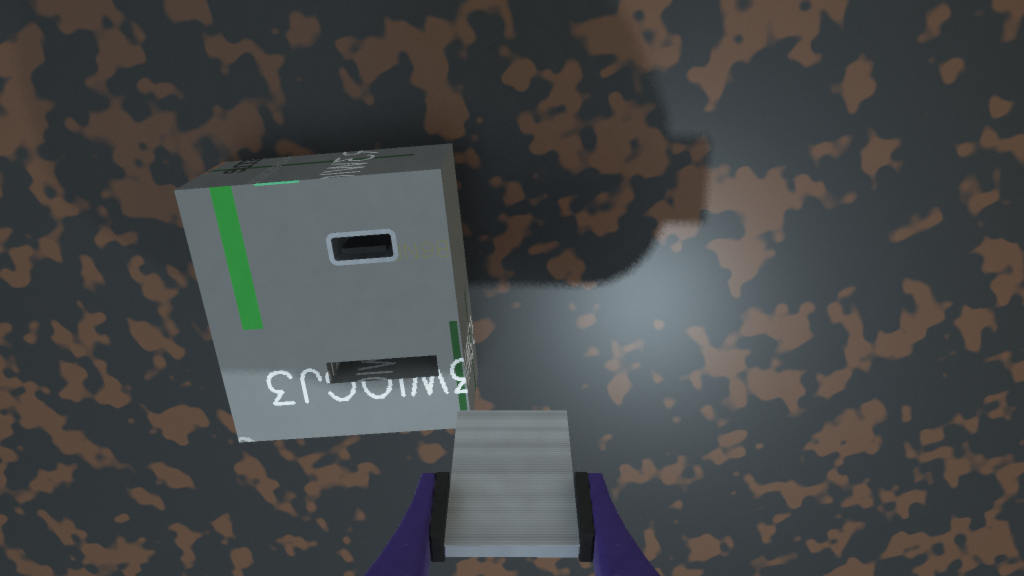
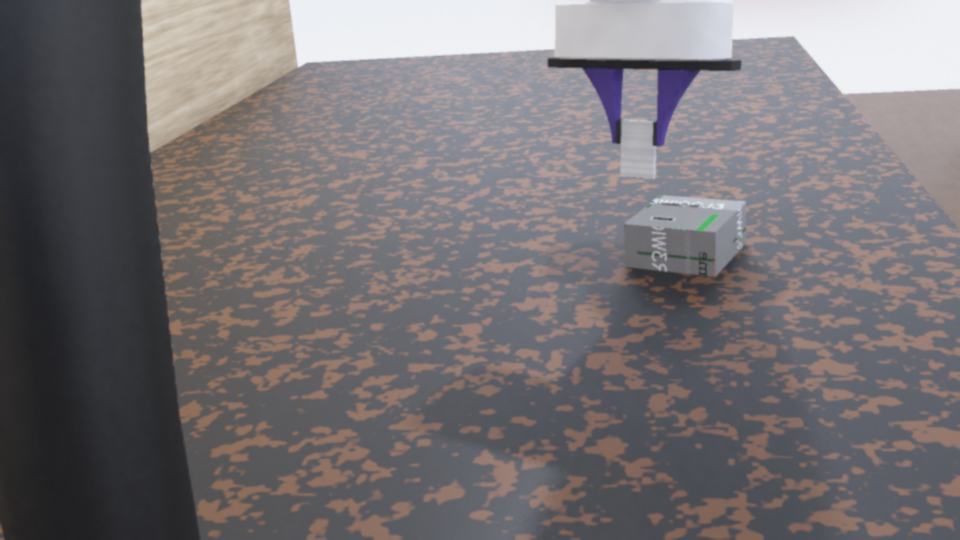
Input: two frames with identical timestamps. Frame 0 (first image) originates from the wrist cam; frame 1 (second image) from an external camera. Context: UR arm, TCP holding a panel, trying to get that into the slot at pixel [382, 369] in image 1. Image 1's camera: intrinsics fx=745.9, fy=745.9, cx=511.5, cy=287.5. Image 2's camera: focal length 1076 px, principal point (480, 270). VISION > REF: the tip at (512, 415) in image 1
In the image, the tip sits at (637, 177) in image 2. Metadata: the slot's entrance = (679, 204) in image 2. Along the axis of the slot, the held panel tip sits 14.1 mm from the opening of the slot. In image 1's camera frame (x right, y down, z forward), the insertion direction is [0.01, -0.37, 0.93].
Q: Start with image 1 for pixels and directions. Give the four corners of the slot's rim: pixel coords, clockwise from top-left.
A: (326, 362), (436, 355), (439, 376), (330, 383)
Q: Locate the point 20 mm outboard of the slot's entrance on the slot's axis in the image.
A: (365, 416)
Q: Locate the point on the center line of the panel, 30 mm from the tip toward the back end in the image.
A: (511, 527)
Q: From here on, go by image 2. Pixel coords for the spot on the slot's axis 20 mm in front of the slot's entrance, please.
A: (678, 173)
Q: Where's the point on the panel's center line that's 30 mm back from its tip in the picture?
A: (638, 129)
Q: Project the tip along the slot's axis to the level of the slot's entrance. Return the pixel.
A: (638, 198)
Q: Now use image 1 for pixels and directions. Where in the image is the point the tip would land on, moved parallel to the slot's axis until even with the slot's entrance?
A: (512, 382)
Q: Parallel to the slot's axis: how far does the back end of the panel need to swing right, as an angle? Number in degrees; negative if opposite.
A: -2
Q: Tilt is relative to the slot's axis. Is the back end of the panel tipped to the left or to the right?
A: right
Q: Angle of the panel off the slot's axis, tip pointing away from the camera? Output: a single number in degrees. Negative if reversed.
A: -8
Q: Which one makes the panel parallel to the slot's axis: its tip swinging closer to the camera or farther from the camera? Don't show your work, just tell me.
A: farther
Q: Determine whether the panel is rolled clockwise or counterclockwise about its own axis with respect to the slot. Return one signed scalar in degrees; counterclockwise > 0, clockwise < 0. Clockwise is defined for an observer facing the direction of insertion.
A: -5
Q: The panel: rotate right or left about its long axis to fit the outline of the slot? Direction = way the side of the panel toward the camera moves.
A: left
